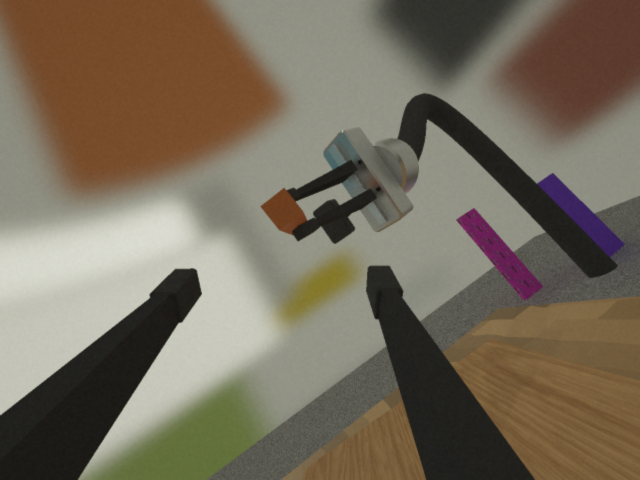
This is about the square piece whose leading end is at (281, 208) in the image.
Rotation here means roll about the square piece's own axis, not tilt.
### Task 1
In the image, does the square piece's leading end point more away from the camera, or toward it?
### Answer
toward

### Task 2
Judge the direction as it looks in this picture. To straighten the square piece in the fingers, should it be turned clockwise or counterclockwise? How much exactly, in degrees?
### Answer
clockwise, 5°
